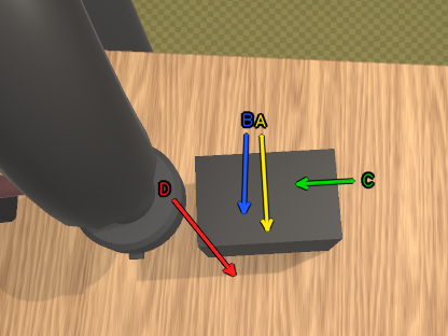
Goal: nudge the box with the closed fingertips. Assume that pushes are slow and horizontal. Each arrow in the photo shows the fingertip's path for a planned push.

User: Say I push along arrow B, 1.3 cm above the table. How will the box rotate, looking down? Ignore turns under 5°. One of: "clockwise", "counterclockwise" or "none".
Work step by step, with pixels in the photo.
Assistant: The push goes from (246, 135) to (244, 211).
In the photo, it goes mostly down.
The center of mass is at (266, 207). Projected to the push's height, it's at (266, 213).
The push's line passes left of the center of mass.
Pushing down, left of the center of mass, turns it counterclockwise.
Answer: counterclockwise
